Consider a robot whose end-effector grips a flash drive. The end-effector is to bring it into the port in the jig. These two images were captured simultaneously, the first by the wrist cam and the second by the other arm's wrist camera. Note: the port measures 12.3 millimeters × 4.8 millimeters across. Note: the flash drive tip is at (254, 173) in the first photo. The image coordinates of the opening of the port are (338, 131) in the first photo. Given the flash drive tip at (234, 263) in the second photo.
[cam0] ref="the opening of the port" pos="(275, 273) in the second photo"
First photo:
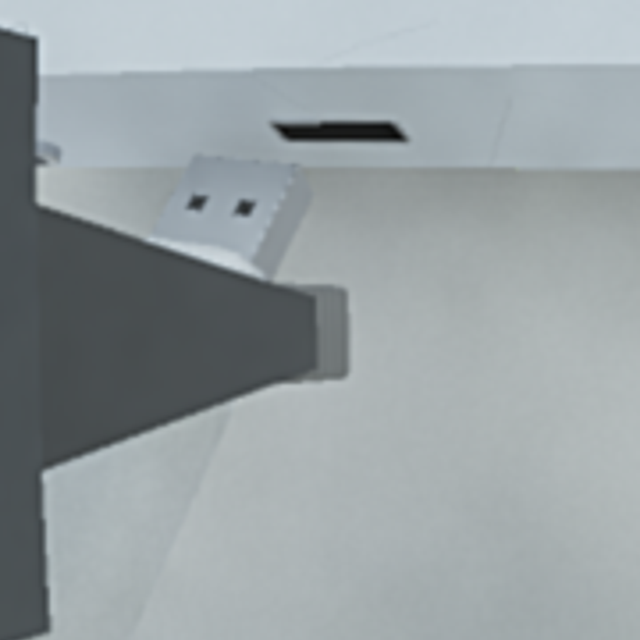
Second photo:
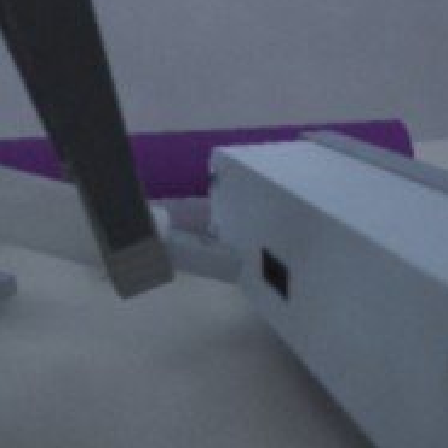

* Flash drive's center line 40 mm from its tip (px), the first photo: (71, 543)
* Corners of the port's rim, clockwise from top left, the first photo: (269, 121), (393, 120), (408, 141), (287, 141)
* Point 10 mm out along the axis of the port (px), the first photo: (323, 232)
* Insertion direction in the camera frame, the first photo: [0.08, -0.96, 0.27]
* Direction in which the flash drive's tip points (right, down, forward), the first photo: [0.27, -0.82, 0.51]
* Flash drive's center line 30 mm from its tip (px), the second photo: (48, 216)
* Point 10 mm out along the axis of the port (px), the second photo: (209, 280)
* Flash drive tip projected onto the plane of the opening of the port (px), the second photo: (259, 261)
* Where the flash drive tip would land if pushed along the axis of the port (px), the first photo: (261, 133)

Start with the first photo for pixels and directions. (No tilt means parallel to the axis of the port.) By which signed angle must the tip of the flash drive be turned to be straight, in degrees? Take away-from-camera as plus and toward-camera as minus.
-12°

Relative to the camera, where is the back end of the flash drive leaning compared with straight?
Toward the camera

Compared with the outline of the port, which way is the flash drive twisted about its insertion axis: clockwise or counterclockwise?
It's twisted counterclockwise.

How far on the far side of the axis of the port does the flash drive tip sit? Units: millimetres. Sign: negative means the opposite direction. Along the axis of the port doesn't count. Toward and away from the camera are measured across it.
4

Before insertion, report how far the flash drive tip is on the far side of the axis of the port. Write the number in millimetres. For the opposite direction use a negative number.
4

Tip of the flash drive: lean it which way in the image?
Left

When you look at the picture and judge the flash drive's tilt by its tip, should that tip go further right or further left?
The tip should go further left.

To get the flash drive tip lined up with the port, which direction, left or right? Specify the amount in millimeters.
Right, 7 mm

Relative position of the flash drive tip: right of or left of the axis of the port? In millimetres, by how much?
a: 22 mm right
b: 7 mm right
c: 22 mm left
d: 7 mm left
d
